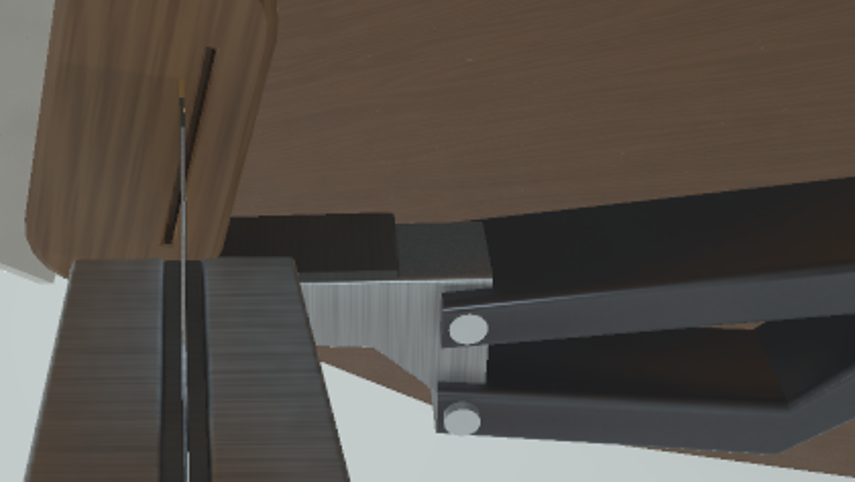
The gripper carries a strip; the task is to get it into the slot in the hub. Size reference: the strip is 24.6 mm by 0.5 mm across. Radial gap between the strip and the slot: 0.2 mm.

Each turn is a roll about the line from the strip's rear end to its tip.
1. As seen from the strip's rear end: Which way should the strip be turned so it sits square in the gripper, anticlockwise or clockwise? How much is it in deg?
0°
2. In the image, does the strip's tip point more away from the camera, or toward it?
Away
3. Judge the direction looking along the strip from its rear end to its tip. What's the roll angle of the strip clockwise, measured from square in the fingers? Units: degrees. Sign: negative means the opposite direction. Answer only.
0
